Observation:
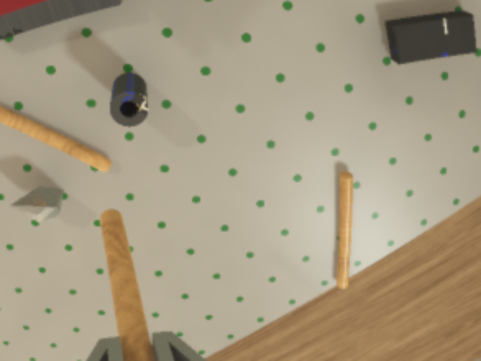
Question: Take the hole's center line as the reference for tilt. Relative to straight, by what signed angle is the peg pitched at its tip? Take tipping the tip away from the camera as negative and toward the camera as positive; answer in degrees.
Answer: -3°

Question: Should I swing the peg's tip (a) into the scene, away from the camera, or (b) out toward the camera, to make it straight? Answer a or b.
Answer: b

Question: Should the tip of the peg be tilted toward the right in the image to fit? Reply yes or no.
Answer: yes

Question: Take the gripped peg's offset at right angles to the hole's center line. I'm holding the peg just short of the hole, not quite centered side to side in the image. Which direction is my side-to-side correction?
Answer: Rightward.

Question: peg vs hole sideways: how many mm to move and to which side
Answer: 3 mm, right

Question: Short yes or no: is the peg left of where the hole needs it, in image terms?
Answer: Yes

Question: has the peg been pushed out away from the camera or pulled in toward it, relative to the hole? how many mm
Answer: pushed out away from the camera, 13 mm
